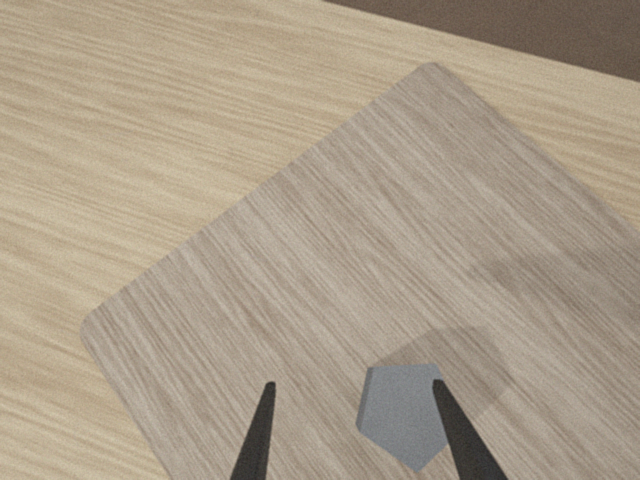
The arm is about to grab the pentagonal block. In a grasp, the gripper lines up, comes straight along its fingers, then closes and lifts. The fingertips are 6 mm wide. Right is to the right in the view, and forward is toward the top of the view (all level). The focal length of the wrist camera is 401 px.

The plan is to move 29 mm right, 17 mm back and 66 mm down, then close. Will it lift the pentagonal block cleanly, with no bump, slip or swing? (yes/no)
yes

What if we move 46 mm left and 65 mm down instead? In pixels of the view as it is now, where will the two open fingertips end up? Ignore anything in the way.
[198, 382] and [306, 380]
